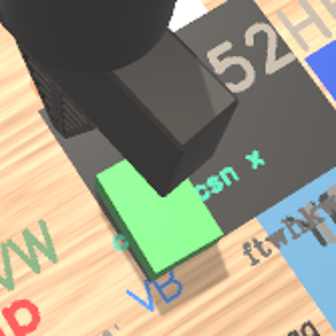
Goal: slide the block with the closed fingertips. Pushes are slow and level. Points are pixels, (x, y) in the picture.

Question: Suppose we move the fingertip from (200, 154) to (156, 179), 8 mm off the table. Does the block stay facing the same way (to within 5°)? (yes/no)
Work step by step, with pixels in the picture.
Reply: In the picture, it goes mostly left.
The center of mass is at (157, 209).
The push's line passes above the center of mass.
Pushing left, above the center of mass, turns it counterclockwise.
Answer: no
